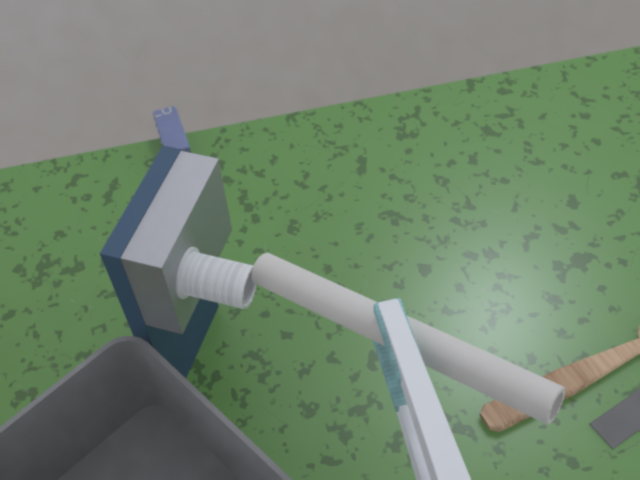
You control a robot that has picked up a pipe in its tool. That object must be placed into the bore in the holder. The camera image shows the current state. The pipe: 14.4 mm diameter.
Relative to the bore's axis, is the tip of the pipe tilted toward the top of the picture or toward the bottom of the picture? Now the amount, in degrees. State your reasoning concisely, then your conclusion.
Tip at (262, 268)
50 mm back along its center line: (356, 312)
If it were straight, that would be at (374, 294)
The difference has a component of 21.4 px toward the bottom of the picture
At about 2.44 px/mm, that's 21.4 / 2.44 = 8.8 mm
Its back end leans asin(8.8 / 50) = 10° that way, so its tip points toward the top of the picture
Answer: up, 10°

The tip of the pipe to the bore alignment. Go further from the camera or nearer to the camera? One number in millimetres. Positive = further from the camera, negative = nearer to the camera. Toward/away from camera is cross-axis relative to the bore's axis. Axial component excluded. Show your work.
Tip at (262, 268), bore at (250, 287)
Gap along the axis ≈ 2.7 mm
Pushed straight in, it lands at (256, 267)
Its miss has a component of 1.5 px further from the camera
Scale that way ≈ 0.64 px/mm
Offset = 1.5 / 0.64 = 2.3 mm
Answer: -2.3

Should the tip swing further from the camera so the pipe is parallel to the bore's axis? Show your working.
If it were straight, the pipe would be seen about 74° from end-on
It's seen about 56° from end-on
Its back end leans 74 - 56 = 18° nearer to the camera, so its tip points further from the camera
Answer: no
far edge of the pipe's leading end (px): (271, 271)
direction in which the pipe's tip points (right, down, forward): [-0.79, -0.34, 0.51]
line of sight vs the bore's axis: 74°
